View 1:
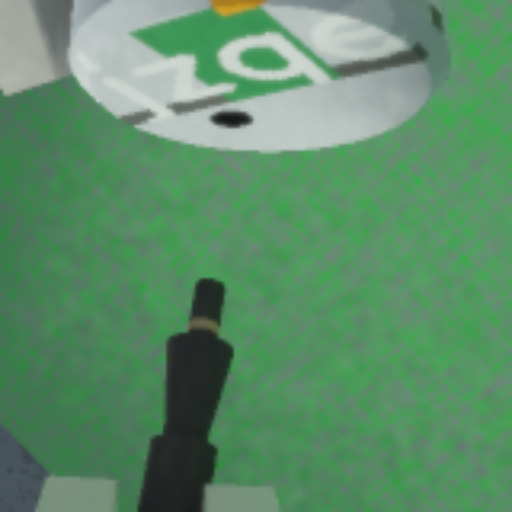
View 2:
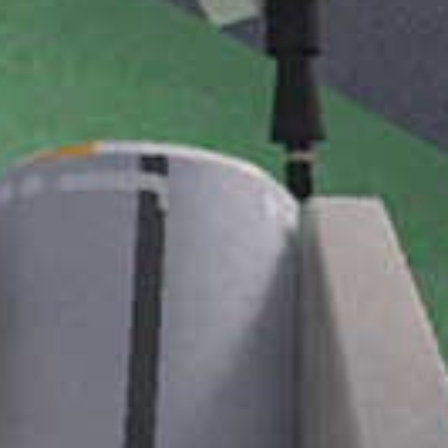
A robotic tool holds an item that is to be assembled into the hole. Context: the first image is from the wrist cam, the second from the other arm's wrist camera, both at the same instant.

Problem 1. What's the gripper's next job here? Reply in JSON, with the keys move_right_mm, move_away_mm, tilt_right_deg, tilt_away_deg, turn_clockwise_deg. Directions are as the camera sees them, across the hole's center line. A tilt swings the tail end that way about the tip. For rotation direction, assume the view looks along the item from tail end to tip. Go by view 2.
{"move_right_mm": -14.0, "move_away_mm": -24.5, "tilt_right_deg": 2, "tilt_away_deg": 17, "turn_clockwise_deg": 0}
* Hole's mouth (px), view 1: (231, 119)
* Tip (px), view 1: (210, 285)
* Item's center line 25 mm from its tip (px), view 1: (178, 476)
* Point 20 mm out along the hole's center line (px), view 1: (225, 318)
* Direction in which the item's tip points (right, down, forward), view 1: [0.18, -0.88, 0.44]
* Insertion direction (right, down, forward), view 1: [0.06, -0.98, 0.18]
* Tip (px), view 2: (299, 200)
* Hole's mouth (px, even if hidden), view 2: (189, 213)
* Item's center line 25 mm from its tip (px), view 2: (292, 30)
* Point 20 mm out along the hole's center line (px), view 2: (193, 62)
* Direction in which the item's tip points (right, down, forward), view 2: [0.01, 0.97, -0.24]
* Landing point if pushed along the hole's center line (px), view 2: (300, 271)
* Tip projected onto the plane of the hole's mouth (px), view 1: (213, 205)

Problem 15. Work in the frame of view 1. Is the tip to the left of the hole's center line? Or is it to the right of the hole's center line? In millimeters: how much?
Left, 2 mm
